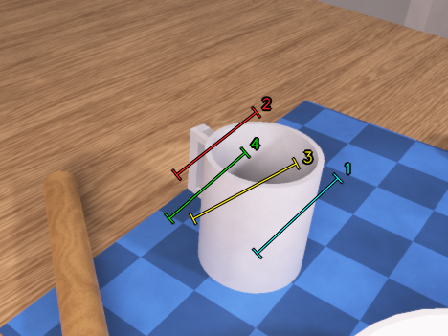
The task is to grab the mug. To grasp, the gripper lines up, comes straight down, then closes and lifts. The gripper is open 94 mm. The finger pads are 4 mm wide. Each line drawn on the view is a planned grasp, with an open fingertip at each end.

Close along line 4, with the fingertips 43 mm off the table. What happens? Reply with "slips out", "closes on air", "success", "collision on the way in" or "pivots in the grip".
success
